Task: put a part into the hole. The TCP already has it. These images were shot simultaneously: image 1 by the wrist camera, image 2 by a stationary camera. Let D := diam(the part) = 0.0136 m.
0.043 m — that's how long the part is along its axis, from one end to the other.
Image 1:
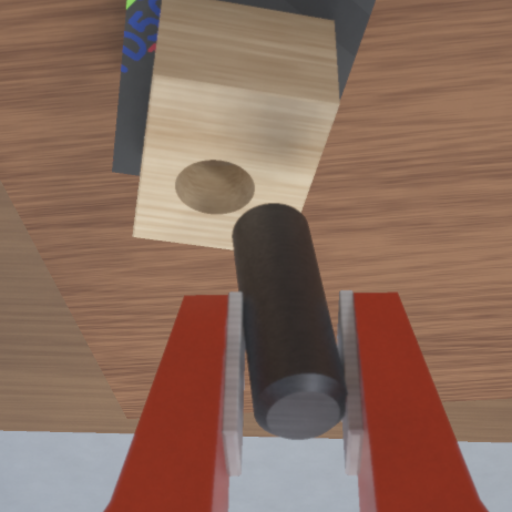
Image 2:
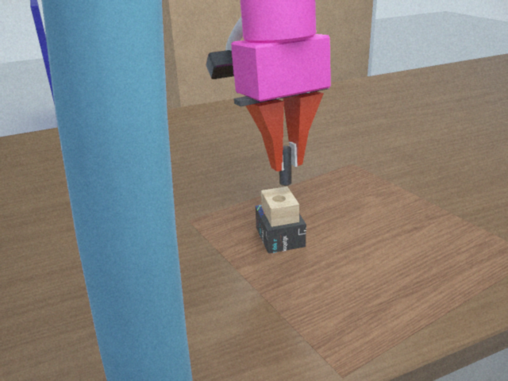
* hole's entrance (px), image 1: (214, 188)
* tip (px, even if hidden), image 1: (269, 228)
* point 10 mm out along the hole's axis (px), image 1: (212, 229)
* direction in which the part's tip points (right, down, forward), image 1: [-0.10, -0.66, 0.75]
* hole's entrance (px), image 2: (278, 198)
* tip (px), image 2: (285, 184)
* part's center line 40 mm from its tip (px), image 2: (285, 149)
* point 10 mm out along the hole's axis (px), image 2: (278, 190)
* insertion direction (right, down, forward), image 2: [0.03, 0.88, 0.47]
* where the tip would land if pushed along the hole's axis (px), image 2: (285, 195)
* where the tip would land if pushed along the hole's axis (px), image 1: (269, 174)
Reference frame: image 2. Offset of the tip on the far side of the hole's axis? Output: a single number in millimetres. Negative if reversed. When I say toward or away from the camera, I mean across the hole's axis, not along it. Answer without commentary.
8.1
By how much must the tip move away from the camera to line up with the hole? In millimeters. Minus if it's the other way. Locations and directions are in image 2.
-8.1
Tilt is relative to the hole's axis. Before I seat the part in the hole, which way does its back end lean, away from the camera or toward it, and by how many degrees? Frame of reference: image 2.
Away from the camera, by 14 degrees.
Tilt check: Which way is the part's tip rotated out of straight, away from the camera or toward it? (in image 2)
The tip is rotated 14° toward the camera.
